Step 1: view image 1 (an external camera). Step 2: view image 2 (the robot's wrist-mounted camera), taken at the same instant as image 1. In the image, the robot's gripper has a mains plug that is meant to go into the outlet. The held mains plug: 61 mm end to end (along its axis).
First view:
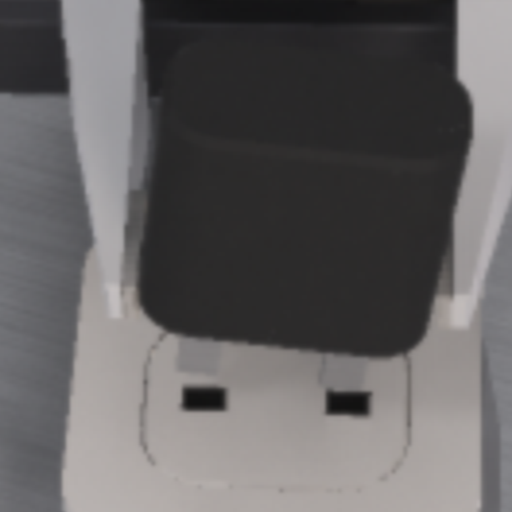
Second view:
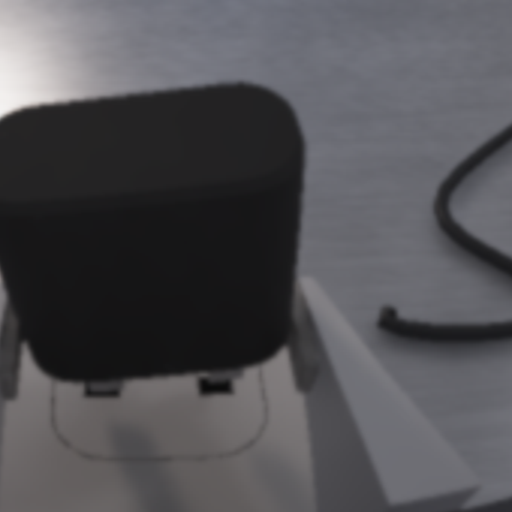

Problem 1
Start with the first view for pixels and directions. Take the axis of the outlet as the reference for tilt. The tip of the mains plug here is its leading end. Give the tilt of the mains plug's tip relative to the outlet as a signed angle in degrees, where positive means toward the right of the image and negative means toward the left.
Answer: -8°

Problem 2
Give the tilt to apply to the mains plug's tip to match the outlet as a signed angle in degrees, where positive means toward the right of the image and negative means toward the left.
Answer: +8°

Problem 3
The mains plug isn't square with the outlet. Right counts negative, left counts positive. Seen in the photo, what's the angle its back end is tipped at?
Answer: -8°

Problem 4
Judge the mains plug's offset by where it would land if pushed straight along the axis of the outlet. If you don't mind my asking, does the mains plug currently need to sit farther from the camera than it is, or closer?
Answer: closer

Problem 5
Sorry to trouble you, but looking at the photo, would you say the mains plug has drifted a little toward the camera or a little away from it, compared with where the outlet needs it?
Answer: away

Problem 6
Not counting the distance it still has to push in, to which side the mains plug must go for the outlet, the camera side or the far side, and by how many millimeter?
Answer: To the camera side, 1.3 mm.

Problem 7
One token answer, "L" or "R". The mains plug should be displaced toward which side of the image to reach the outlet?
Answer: R

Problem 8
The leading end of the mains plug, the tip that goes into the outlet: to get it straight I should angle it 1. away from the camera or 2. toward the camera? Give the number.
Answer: 1

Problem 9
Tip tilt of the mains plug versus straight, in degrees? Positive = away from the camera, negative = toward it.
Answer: -2°

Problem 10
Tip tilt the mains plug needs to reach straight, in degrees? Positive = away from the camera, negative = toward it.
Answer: +2°
